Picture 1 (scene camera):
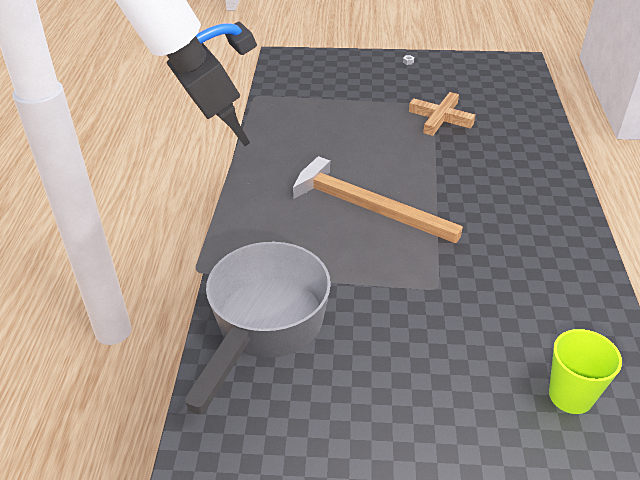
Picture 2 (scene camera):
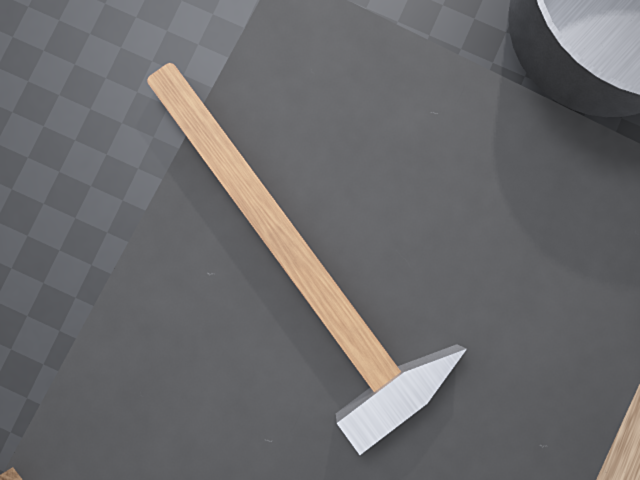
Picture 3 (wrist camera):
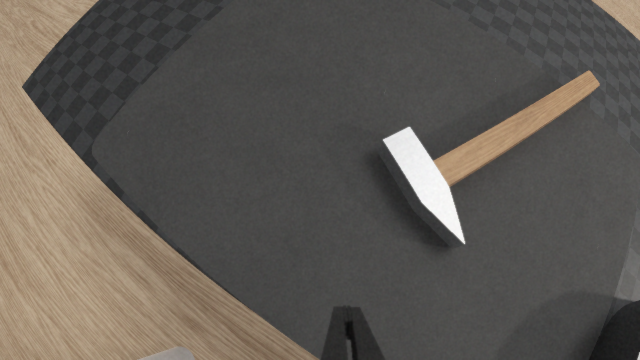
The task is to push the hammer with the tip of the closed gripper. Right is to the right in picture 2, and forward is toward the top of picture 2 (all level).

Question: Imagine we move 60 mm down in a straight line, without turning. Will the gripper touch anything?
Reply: No.
